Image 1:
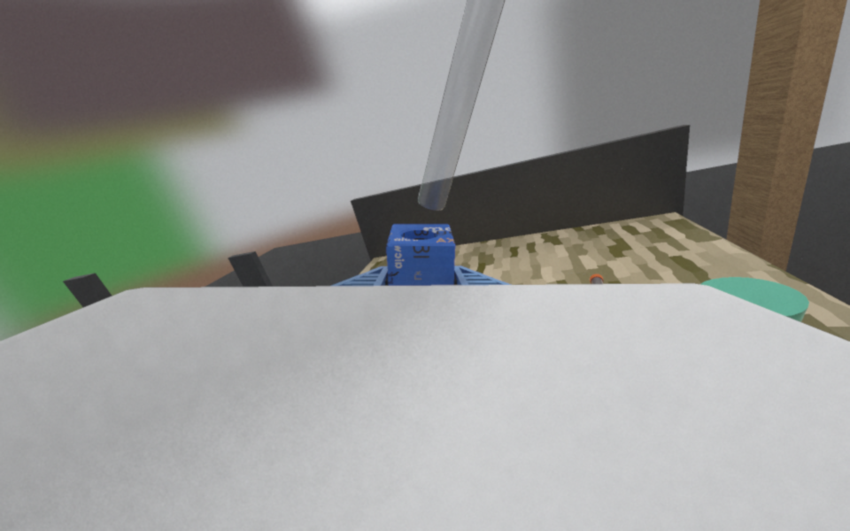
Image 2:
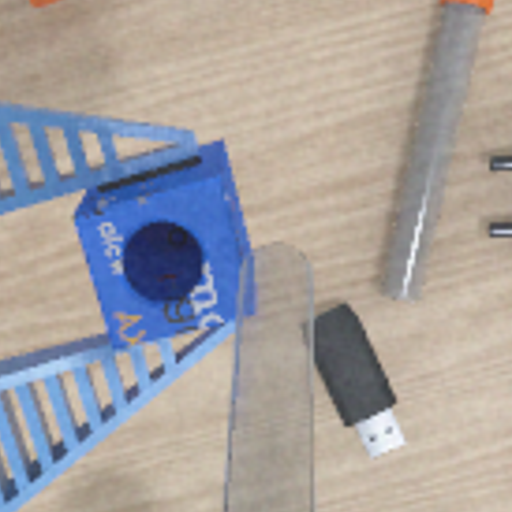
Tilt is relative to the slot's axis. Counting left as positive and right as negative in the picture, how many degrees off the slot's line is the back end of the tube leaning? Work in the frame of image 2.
2°

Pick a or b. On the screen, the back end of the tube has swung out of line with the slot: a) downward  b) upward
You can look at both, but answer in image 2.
a

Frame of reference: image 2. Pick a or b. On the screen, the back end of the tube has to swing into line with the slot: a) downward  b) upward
b

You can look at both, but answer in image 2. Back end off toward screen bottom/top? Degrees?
Toward screen bottom, 15°

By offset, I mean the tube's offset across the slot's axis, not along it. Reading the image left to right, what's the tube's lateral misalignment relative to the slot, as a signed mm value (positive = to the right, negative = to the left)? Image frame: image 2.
+19 mm
